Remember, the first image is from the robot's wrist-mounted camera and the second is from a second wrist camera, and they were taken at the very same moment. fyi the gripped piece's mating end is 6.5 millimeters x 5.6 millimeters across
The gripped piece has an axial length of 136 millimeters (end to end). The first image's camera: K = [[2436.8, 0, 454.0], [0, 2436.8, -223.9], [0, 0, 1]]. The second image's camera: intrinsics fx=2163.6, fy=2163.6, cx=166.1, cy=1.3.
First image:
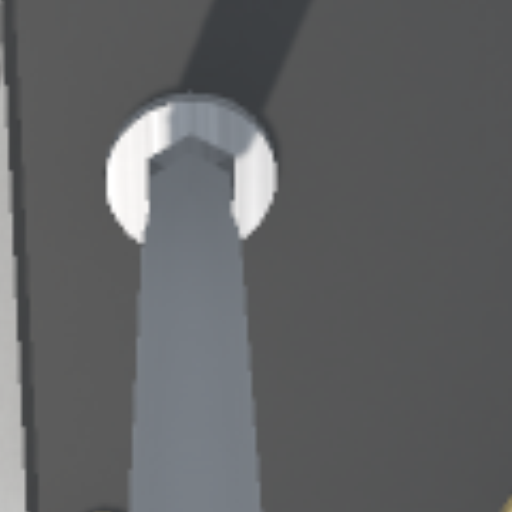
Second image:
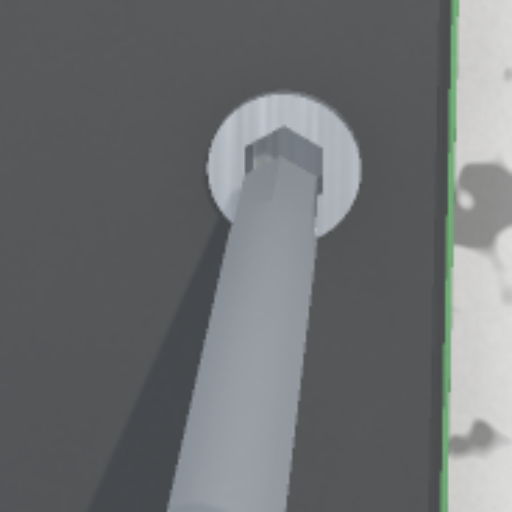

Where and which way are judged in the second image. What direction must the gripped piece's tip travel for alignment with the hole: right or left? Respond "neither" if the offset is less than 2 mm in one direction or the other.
neither
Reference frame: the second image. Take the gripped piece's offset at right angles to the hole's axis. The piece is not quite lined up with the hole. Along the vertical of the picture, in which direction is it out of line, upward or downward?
Downward
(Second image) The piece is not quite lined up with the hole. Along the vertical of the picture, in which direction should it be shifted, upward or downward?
Upward
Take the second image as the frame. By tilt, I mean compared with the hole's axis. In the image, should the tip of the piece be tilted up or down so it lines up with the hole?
down
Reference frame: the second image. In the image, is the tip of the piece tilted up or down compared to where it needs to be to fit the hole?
up
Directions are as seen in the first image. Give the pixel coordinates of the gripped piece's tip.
(190, 196)
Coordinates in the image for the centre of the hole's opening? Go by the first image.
(191, 179)
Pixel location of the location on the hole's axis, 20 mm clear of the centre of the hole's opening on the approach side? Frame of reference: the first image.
(196, 314)
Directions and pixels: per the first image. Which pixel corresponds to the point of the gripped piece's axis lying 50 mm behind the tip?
(195, 498)
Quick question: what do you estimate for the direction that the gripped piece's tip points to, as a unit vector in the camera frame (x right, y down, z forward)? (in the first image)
[-0.11, -0.13, 0.98]
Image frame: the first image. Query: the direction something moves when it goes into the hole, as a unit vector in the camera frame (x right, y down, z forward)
[-0.12, -0.27, 0.95]
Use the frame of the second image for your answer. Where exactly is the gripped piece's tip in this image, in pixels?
(280, 193)
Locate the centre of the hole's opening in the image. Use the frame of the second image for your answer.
(283, 169)
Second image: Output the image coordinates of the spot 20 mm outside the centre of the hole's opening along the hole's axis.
(264, 228)
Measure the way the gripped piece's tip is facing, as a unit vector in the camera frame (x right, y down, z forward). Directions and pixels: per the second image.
[0.11, -0.27, 0.96]
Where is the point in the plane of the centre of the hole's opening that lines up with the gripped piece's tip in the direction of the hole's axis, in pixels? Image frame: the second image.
(284, 181)
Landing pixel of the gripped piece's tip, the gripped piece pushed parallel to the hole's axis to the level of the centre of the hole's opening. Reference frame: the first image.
(189, 168)
